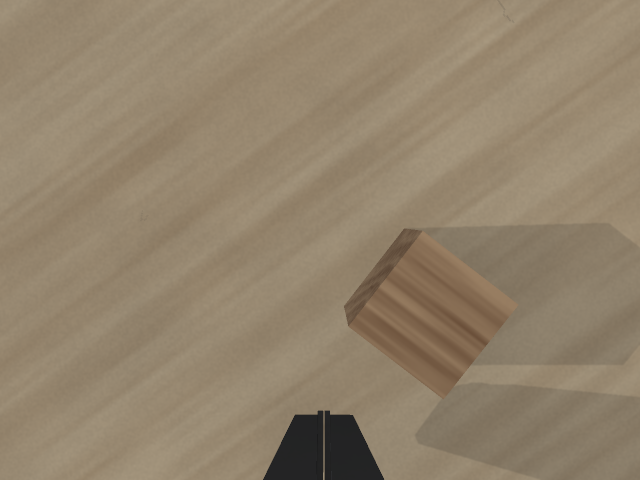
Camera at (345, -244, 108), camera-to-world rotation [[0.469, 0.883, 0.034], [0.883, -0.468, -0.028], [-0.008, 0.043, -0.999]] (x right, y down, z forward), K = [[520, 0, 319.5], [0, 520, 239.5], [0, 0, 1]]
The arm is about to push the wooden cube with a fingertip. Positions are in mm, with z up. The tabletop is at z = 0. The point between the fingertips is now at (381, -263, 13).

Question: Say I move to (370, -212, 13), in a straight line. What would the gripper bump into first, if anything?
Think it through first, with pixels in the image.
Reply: Path of the gripper's tip: (323, 438) to (543, 259)
Height above the table: 13 mm to 13 mm
After 13 mm, a finger hits the wooden cube at (410, 368).
Answer: The wooden cube

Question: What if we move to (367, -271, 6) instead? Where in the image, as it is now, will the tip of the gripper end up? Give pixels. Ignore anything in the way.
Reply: (252, 381)

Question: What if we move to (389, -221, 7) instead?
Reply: (534, 358)
